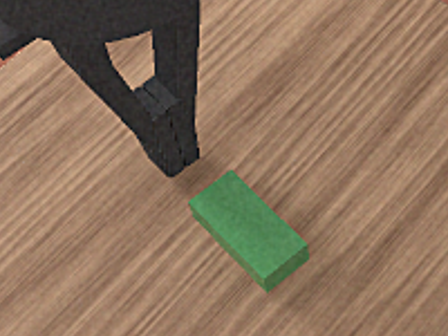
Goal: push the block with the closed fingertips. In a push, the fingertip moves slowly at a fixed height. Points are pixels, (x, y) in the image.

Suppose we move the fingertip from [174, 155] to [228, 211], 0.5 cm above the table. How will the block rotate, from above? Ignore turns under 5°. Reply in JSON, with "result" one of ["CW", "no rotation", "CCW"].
{"result": "no rotation"}
